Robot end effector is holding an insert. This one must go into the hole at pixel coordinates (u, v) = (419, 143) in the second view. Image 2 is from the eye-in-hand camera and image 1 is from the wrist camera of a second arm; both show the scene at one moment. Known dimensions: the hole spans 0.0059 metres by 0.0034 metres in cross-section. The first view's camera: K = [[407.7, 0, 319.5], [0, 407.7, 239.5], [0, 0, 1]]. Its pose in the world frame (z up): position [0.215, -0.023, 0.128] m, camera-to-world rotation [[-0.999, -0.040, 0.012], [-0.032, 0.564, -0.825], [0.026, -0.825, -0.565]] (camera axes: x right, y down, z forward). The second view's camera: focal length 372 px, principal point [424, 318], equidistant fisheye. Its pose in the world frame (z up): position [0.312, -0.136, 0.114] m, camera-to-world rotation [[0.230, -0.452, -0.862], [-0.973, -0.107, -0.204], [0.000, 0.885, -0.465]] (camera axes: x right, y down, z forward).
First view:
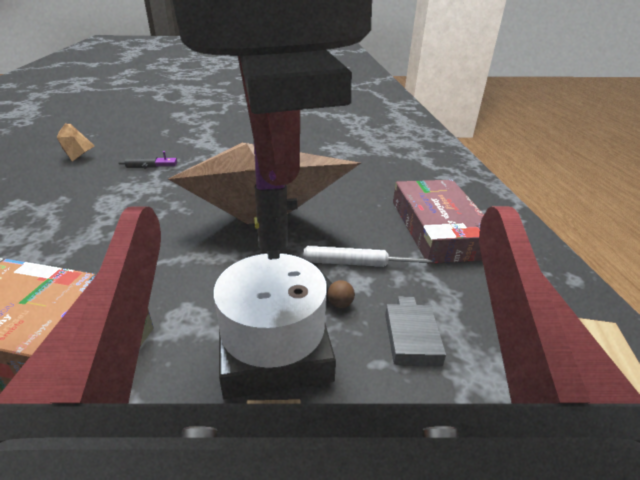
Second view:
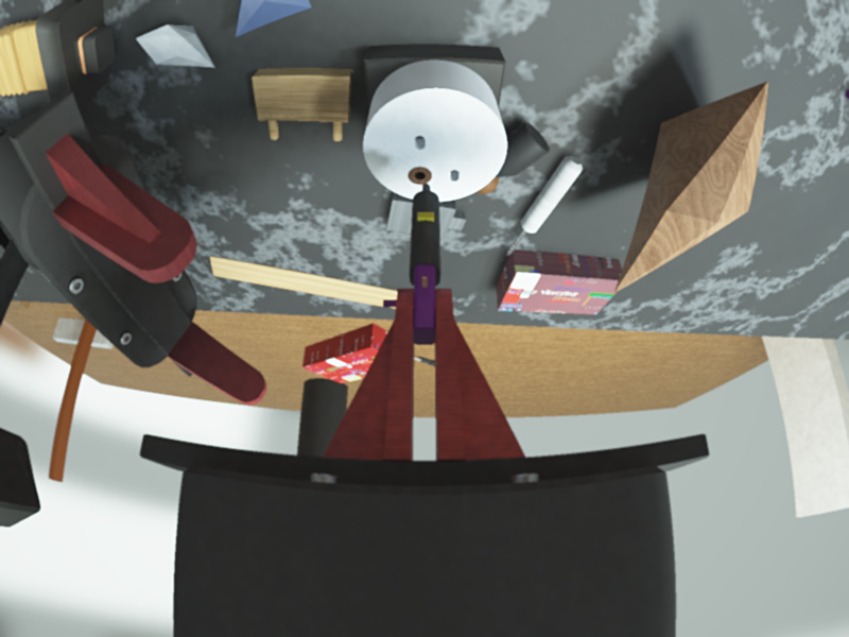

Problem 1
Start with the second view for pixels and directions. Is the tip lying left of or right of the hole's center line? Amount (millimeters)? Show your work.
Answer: Tip at [426, 189], hole at [419, 143]
Gap along the axis ≈ 17.8 mm
Pushed straight in, it lands at [426, 154]
Its miss has a component of 6.5 px right
Scale that way ≈ 2.99 px/mm
Offset = 6.5 / 2.99 = 2.2 mm
Answer: right, 2.2 mm

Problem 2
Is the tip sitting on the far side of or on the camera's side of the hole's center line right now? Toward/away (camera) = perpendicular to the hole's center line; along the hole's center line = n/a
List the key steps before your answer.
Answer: The second view: tip at [426, 189], hole at [419, 143]
The first view: tip at [273, 257], hole at [263, 295]
Let g be the gap along the axis, d the offset away from the second view's camera, and s the offset to the right in the second view
s ≈ 2.2 mm
In the second view it looks 14.4 mm out along the axis: 0.58 g + 0.82 d - 0.01 s = 14.4
In the first view it looks 14.8 mm out along the axis: 0.74 g + 0.02 d + 0.67 s = 14.8
Solving: g = 17.9 mm, d = 4.9 mm
Answer: far side

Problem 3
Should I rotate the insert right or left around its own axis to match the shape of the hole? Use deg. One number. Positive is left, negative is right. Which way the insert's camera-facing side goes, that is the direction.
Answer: 0

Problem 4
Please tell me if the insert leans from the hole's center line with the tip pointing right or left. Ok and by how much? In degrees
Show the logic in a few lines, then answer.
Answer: Tip at [426, 189]
30 mm back along its center line: [425, 267]
If it were straight, that would be at [426, 267]
The difference has a component of 1.5 px left
At about 3.85 px/mm, that's 1.5 / 3.85 = 0.4 mm
Its back end leans asin(0.4 / 30) = 1° that way, so its tip points right
Answer: right, 1°
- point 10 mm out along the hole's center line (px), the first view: [262, 277]
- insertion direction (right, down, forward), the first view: [-0.03, 0.82, 0.56]
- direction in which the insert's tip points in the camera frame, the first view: [-0.03, 0.82, 0.57]
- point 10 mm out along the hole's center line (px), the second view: [419, 161]
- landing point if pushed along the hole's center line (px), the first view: [275, 290]

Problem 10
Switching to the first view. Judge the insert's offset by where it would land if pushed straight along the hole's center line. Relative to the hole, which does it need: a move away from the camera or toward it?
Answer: toward

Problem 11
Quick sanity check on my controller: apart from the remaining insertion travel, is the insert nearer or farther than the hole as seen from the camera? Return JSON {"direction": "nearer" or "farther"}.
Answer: {"direction": "farther"}
